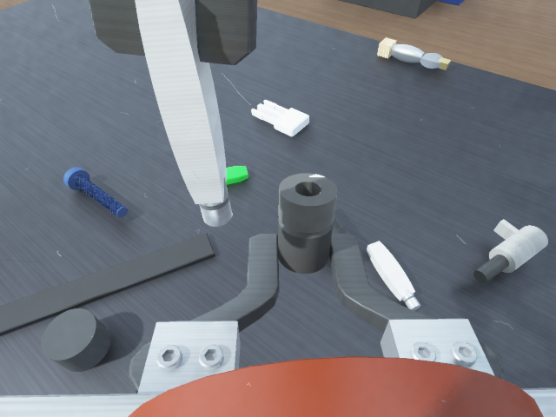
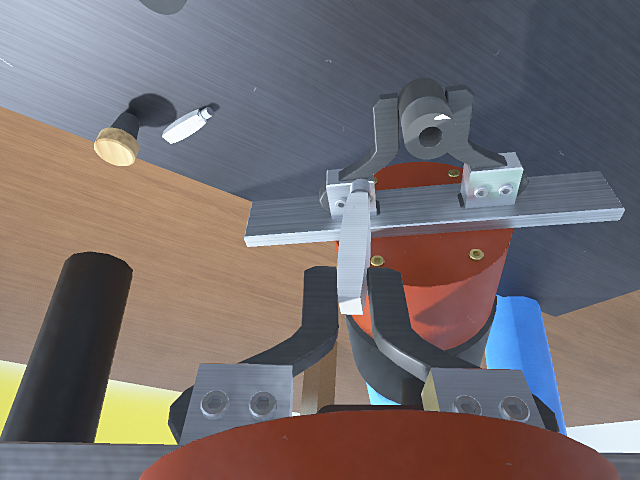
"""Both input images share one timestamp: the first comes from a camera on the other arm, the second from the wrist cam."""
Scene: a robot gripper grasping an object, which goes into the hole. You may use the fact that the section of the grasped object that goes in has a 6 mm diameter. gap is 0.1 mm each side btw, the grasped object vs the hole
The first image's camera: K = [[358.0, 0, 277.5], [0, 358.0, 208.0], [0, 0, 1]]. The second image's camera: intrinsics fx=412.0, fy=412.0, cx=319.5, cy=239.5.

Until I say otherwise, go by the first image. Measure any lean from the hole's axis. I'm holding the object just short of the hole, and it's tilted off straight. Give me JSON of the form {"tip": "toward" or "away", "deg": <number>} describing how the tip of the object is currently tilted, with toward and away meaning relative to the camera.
{"tip": "away", "deg": 4.0}

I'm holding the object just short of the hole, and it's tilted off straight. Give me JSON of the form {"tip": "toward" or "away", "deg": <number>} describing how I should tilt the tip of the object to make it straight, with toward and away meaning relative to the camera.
{"tip": "toward", "deg": 4.0}

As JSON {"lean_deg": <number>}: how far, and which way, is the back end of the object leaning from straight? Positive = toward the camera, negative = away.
{"lean_deg": 4.0}

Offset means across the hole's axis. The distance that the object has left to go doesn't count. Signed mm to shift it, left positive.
-20 mm

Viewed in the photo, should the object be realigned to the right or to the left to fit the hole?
Right

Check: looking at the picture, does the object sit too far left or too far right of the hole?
Too far left

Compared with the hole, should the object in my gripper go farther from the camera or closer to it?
It should go farther from the camera.

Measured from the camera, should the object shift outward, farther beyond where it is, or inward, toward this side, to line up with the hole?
Outward

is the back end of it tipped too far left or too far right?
left
